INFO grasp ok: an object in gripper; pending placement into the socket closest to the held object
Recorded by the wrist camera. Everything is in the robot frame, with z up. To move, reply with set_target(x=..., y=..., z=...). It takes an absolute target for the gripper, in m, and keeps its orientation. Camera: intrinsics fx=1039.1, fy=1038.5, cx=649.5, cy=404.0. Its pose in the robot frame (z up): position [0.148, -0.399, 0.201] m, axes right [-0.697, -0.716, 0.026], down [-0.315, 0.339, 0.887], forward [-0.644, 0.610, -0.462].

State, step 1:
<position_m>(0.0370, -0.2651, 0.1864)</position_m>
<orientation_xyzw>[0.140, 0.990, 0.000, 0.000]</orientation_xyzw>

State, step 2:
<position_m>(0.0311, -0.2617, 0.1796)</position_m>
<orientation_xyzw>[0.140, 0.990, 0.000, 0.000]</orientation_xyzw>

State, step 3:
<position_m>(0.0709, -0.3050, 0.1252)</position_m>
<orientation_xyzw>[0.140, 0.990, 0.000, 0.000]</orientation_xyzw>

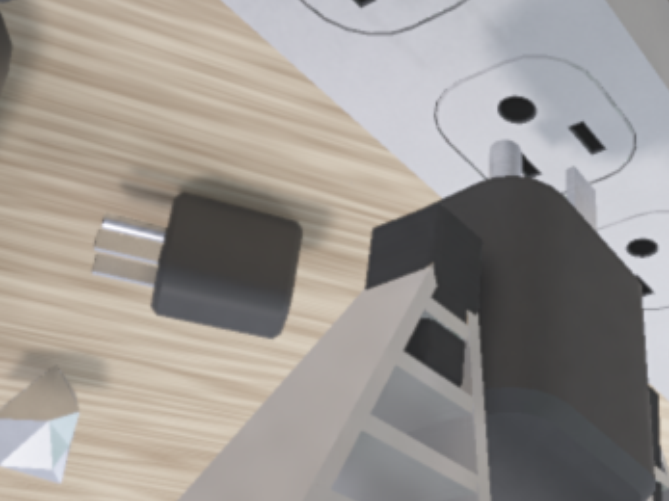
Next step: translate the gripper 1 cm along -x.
set_target(x=0.0609, y=-0.3050, z=0.1252)
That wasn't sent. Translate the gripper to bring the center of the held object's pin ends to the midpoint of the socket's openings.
set_target(x=0.0671, y=-0.3023, z=0.1129)
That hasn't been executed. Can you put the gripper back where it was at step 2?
set_target(x=0.0311, y=-0.2617, z=0.1796)
